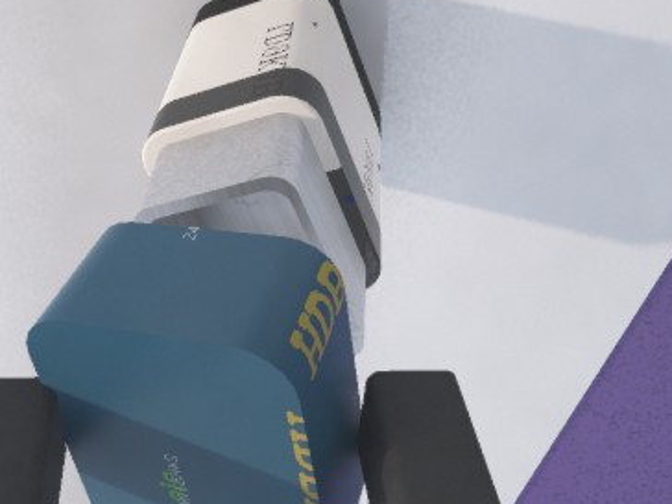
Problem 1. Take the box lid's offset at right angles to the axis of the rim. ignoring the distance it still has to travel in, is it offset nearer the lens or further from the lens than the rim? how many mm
nearer the lens, 11.7 mm
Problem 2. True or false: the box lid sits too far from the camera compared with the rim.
False
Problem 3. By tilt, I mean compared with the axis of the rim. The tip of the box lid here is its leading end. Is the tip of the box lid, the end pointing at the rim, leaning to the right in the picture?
Yes
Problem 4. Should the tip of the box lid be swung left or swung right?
It should be swung left.
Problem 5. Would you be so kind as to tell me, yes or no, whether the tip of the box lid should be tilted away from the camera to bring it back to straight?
Yes
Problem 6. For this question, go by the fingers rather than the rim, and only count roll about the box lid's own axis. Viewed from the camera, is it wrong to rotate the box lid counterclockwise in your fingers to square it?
Yes
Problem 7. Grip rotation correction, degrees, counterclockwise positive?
-12°
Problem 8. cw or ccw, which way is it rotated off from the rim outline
cw
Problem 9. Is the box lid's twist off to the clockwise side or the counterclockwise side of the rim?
clockwise
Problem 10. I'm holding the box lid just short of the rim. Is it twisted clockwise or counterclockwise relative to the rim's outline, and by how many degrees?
Clockwise, 13 degrees.
